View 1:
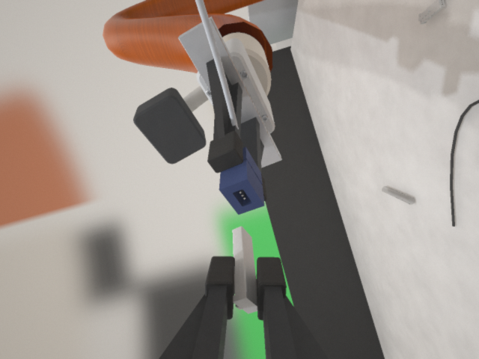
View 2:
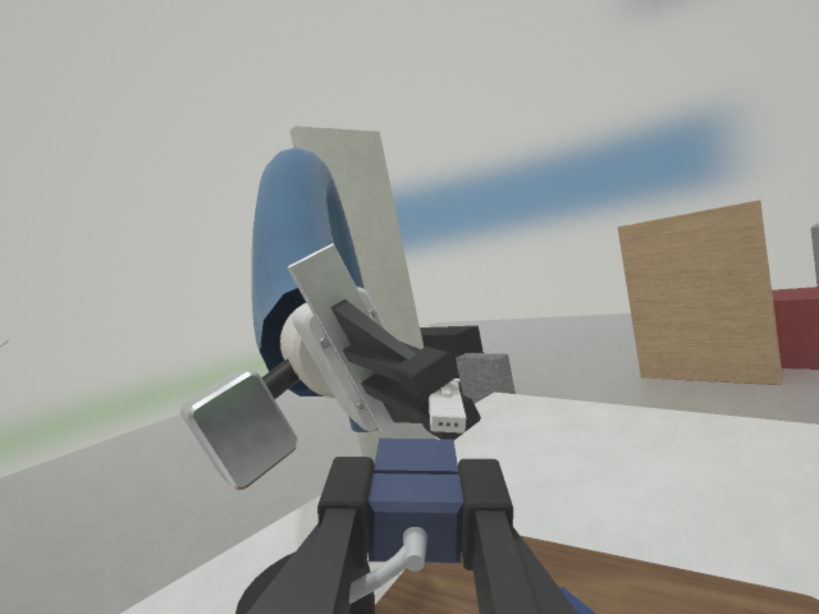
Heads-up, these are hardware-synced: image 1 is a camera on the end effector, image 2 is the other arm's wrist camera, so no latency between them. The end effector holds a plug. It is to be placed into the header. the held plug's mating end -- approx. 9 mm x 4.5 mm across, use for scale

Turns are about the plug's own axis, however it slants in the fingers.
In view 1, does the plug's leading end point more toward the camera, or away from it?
Away
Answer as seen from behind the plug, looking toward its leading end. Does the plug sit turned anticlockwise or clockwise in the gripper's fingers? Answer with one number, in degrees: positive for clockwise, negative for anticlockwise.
-28.9
